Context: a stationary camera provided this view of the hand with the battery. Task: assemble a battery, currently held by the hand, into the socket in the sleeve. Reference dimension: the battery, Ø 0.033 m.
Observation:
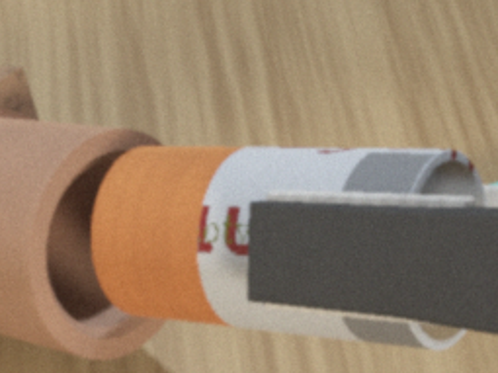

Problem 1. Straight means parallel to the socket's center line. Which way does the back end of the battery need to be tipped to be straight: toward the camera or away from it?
The back end needs to be tipped toward the camera.

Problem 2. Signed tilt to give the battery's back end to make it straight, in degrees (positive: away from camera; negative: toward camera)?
-7°

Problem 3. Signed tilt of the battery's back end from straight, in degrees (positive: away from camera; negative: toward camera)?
+7°

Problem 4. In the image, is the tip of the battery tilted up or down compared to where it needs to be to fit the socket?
down

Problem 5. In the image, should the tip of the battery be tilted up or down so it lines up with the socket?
up

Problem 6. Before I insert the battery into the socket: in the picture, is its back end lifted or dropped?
Lifted

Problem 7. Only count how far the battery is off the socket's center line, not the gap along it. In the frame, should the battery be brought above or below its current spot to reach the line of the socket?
Below
